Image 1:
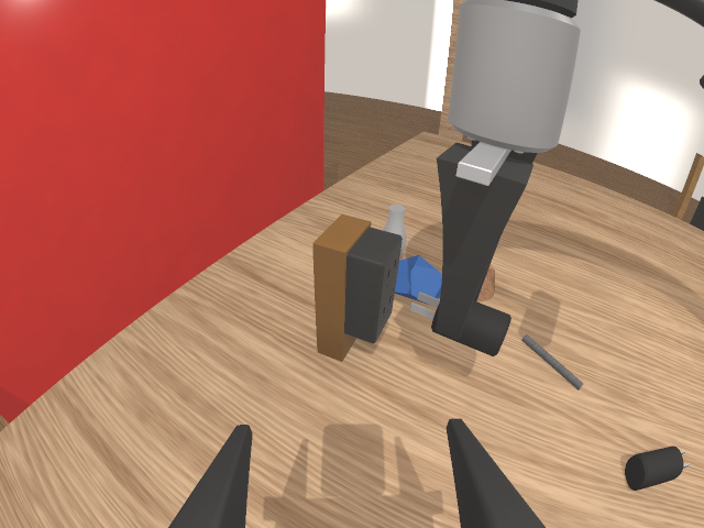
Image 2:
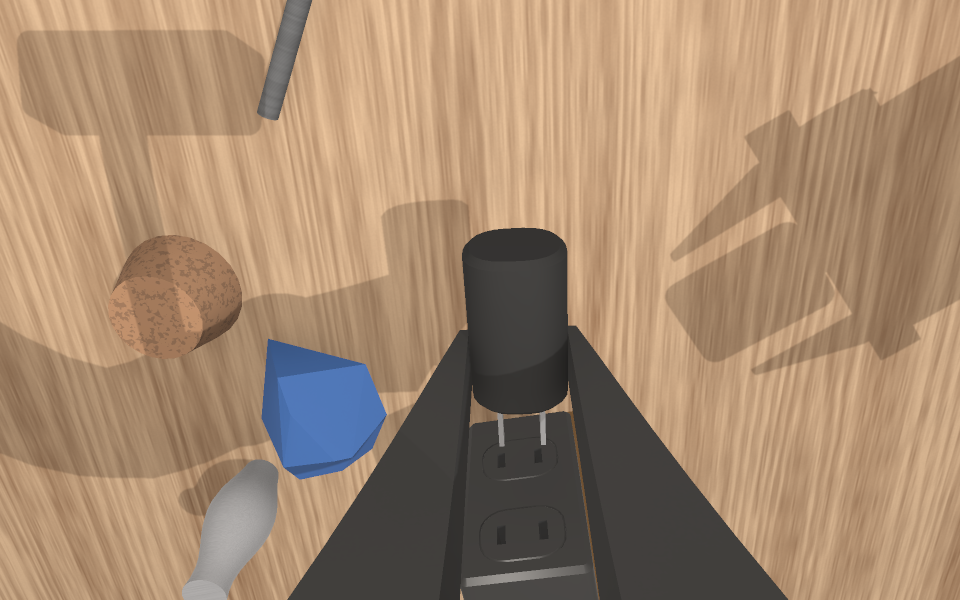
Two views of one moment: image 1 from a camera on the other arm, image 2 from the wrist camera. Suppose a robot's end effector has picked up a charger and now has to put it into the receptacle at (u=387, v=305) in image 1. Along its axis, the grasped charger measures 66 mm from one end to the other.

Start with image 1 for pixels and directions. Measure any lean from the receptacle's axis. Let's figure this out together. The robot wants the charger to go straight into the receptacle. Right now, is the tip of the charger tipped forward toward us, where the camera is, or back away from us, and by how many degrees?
Back away from us, 5 degrees.
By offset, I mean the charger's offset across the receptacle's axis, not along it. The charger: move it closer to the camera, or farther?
Farther
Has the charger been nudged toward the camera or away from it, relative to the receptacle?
Toward it
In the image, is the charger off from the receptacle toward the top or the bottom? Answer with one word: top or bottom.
top
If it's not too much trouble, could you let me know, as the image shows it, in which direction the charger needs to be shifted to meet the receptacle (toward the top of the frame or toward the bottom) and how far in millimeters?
Toward the bottom of the frame, 9.0 mm
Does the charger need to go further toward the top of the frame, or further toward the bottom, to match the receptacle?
Further toward the bottom
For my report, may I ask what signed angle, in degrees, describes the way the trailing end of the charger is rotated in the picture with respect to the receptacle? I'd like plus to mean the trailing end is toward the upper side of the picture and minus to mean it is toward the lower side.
-5°
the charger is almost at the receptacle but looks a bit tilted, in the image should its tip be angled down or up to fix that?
its tip should be angled down.
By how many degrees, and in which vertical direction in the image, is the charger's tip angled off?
5° up
